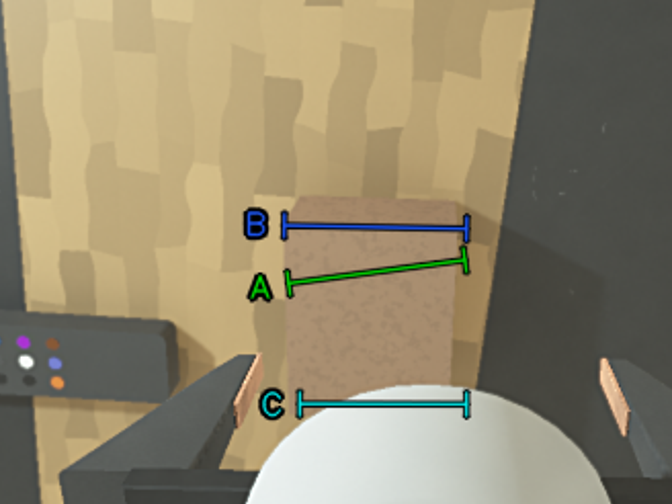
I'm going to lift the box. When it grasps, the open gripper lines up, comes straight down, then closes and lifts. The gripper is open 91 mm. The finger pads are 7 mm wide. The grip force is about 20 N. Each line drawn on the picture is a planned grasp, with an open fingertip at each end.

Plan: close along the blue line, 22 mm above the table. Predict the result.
It's held firmly, and lifts cleanly.
